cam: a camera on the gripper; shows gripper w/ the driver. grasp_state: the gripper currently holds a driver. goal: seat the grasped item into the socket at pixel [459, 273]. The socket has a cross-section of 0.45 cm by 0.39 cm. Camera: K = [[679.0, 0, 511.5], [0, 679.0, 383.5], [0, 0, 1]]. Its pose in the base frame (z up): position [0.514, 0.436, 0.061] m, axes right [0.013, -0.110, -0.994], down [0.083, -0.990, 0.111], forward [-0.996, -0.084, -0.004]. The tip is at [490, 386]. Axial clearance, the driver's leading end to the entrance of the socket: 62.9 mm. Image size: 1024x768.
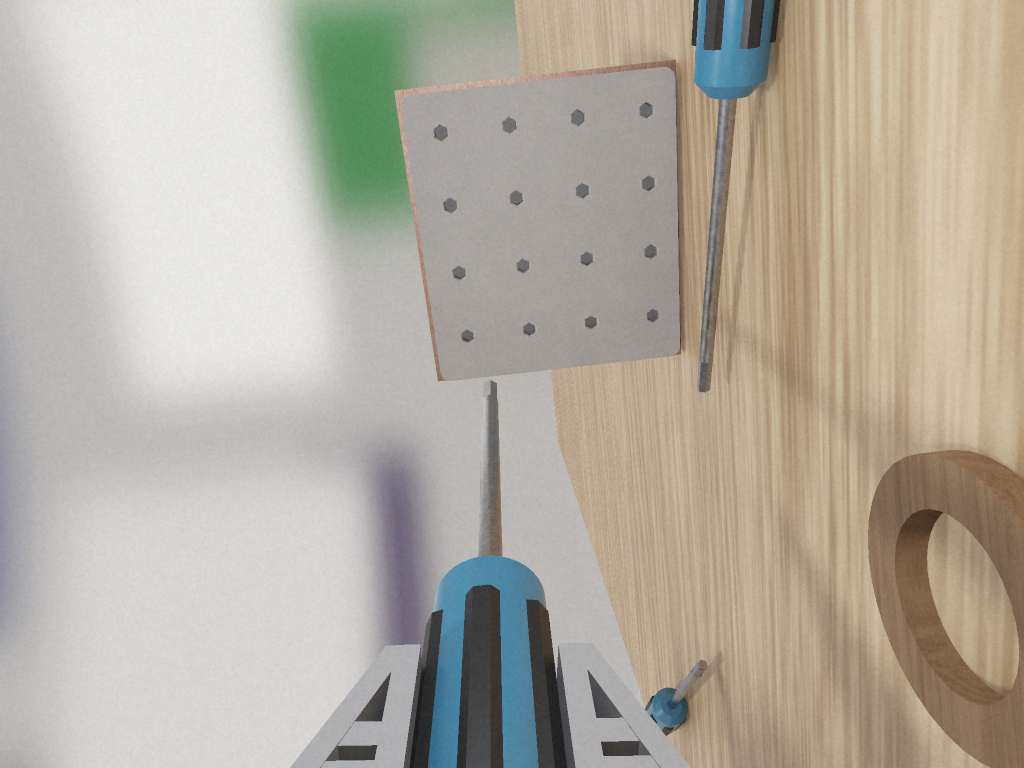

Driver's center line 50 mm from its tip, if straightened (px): [493, 485]
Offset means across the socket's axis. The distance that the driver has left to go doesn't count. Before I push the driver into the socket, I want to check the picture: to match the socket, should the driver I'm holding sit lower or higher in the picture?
higher
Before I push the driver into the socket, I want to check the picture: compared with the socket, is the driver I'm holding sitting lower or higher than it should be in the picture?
lower
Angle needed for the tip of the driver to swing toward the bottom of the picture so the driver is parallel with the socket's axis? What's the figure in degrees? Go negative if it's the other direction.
+1
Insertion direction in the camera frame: [-0.04, -0.34, 0.94]
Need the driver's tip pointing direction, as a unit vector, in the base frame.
[-0.96, 0.28, -0.01]
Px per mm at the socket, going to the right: 3.1
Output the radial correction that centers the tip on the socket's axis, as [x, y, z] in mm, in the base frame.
[4.4, 16.0, 7.3]
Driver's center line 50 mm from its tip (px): [490, 489]
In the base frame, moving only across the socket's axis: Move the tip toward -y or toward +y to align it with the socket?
+y
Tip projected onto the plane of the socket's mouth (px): [487, 320]
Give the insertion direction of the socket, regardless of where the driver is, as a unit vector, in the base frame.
[-0.96, 0.27, 0.00]
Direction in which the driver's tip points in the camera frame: [-0.03, -0.36, 0.93]
